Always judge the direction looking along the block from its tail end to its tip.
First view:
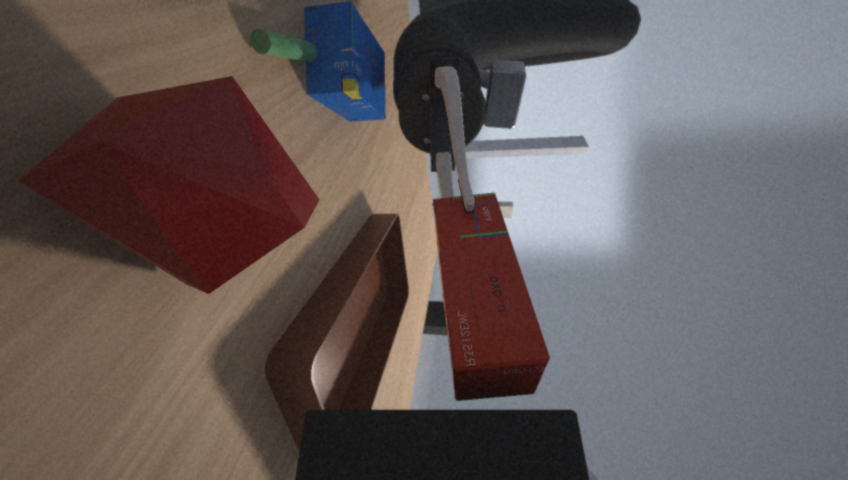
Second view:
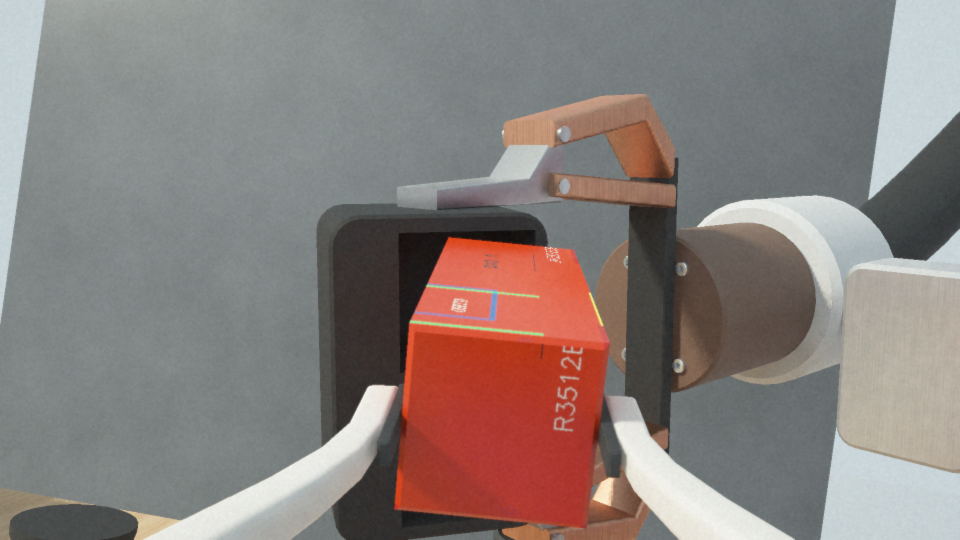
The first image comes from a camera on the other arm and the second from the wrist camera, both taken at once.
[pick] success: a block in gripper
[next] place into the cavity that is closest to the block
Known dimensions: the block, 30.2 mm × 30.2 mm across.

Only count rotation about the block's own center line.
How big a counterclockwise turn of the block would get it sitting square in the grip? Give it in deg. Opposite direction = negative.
+3
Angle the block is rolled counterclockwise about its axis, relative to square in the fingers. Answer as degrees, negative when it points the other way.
-3
